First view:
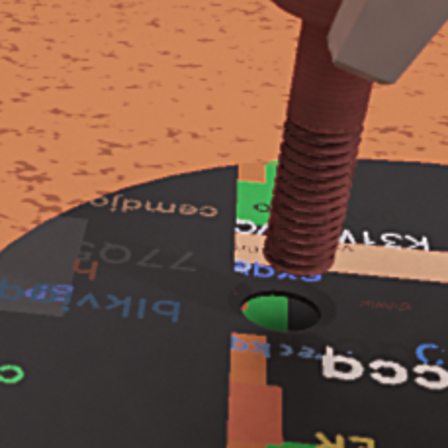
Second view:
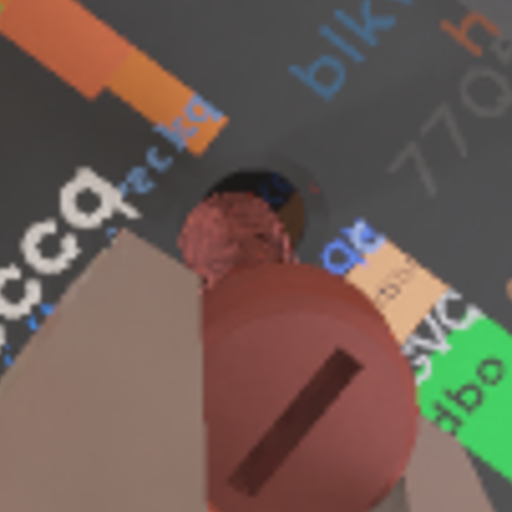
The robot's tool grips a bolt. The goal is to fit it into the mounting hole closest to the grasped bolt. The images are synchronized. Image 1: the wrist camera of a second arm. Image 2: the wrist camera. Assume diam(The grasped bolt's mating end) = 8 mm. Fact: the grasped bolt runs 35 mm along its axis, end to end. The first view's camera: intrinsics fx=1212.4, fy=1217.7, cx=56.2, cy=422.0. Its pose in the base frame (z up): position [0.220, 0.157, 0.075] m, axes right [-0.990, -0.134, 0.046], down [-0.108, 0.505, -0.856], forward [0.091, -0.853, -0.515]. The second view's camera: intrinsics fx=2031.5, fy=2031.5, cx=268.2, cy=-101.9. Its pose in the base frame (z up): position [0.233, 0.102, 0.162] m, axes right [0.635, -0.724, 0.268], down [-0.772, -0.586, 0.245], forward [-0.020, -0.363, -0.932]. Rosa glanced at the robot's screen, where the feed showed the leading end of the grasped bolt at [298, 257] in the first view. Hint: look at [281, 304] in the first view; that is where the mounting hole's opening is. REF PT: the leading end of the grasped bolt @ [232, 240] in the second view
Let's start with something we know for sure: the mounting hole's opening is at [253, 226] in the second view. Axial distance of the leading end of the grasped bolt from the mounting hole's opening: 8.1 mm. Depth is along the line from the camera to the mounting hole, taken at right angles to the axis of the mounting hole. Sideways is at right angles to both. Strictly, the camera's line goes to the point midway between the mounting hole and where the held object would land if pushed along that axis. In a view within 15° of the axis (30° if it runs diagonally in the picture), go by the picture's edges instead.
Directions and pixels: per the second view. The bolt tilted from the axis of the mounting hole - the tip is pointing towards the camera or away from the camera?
Away
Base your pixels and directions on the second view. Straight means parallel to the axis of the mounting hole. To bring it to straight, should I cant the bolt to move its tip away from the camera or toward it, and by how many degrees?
Tip toward the camera, 5°
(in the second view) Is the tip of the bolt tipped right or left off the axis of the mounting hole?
Right
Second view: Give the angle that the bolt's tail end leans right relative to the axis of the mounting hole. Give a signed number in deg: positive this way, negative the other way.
-3
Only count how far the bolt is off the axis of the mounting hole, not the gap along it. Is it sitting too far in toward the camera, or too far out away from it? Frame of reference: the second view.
Too far in toward the camera
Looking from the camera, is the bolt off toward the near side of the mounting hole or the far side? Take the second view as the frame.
Near side
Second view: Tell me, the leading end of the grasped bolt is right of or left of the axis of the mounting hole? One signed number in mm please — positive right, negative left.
-2.0
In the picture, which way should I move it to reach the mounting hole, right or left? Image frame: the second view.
right
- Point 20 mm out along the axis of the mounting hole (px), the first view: [309, 138]
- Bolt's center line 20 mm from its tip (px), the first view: [331, 84]
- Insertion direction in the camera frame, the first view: [-0.03, 0.81, 0.59]
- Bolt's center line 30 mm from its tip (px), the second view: [282, 388]
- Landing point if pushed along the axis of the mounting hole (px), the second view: [213, 204]
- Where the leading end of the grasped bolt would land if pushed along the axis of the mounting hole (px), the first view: [287, 321]
